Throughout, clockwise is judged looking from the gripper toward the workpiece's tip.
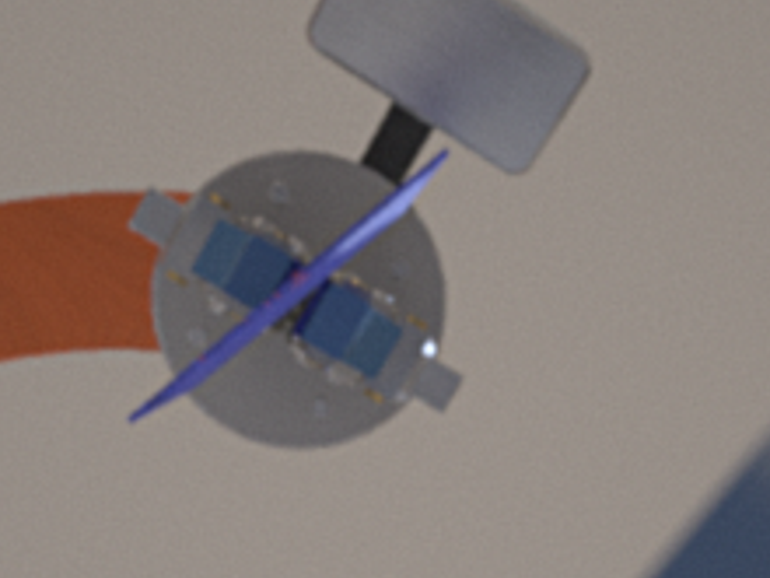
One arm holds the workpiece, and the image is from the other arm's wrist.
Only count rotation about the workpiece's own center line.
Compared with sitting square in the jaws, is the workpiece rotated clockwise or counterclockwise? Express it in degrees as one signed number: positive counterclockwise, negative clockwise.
19.8
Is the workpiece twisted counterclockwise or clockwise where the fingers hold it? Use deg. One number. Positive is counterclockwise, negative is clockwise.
19.8
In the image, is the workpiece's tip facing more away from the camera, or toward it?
Toward
